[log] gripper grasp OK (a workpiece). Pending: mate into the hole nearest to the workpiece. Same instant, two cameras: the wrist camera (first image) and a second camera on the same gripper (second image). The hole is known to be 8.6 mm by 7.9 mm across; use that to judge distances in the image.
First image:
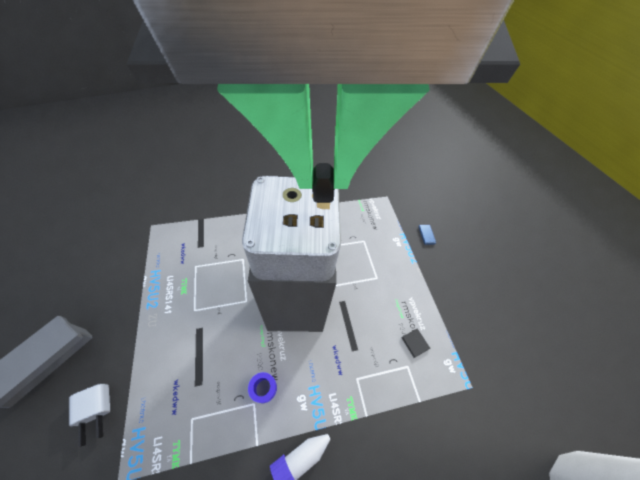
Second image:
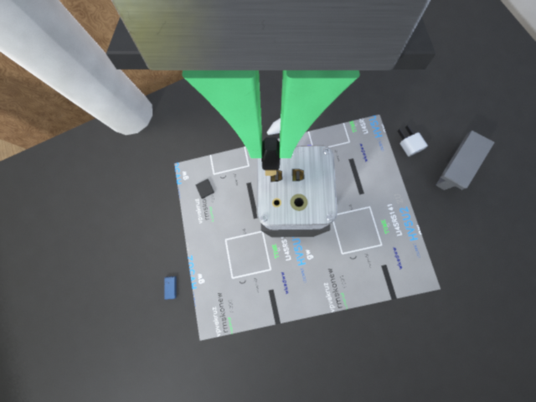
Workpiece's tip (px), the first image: (323, 203)
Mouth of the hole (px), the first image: (316, 221)
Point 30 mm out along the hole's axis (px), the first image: (319, 186)
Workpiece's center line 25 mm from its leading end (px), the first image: (323, 176)
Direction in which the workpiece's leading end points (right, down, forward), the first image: [0.00, 0.36, 0.93]
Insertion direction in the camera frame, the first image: [-0.07, 0.53, 0.85]
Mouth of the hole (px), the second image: (276, 175)
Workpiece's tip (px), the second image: (270, 170)
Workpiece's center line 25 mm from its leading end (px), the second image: (270, 148)
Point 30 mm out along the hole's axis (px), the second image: (273, 160)
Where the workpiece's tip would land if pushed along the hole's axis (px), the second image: (272, 177)
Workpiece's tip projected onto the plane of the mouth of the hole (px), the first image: (321, 219)
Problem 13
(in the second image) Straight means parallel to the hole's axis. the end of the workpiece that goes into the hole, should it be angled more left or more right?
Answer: right
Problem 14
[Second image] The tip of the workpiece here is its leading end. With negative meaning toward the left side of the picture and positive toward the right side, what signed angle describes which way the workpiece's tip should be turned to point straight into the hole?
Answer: +5.9°
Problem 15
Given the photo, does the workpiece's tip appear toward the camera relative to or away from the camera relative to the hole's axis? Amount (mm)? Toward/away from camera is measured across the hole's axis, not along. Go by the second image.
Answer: Toward, 0.9 mm
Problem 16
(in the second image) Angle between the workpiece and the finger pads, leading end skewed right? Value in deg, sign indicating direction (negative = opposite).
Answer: 0.0
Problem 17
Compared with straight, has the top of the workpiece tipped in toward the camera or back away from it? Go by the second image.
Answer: It has tipped 9.8 degrees back away from the camera.
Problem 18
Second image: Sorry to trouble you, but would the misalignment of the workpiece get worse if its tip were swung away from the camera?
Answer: No
